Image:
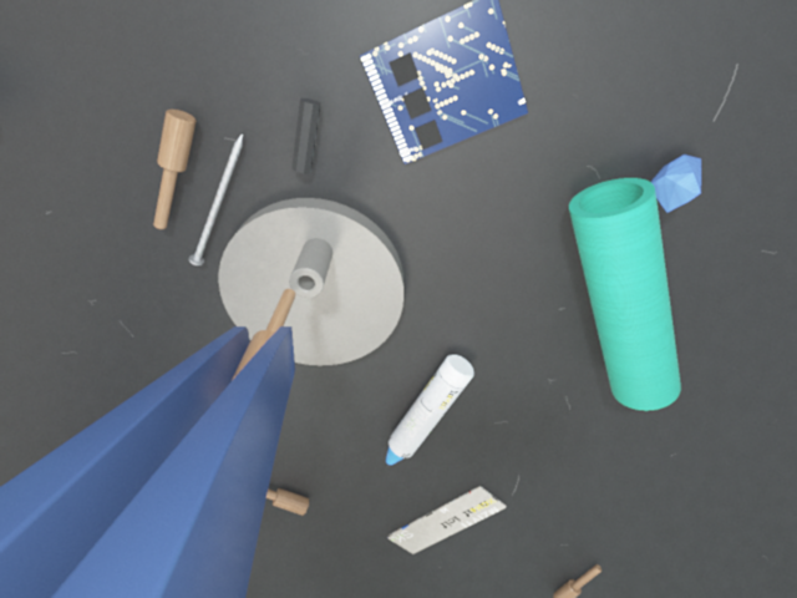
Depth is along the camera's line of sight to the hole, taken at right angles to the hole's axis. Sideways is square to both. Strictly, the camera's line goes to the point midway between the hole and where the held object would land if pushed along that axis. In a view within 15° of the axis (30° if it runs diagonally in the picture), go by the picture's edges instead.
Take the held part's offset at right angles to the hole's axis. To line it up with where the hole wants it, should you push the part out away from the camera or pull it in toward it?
Pull in
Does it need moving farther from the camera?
No.
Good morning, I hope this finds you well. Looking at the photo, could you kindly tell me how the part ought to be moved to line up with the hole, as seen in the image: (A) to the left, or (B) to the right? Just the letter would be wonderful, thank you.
B
